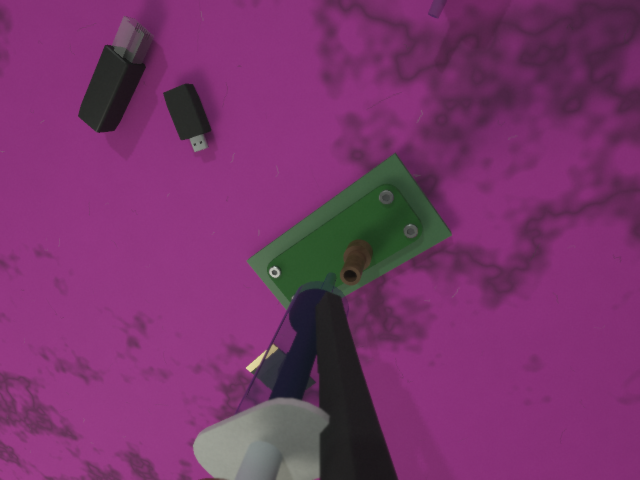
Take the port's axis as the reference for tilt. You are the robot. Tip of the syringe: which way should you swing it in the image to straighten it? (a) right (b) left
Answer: a
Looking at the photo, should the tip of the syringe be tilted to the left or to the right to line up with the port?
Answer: To the right.
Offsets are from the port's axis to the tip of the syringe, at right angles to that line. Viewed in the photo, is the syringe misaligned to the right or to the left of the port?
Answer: Left
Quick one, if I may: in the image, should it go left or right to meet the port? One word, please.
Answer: right
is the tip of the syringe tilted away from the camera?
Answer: no
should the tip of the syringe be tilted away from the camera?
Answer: yes
